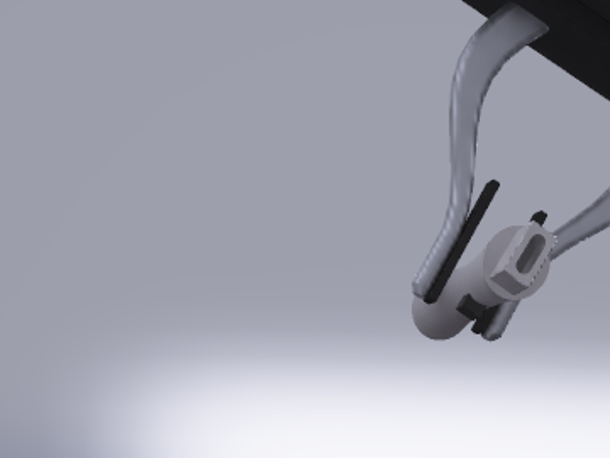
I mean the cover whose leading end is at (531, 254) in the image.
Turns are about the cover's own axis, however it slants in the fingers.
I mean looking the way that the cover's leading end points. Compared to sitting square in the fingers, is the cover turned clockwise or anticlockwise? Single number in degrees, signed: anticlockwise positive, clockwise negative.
3.5
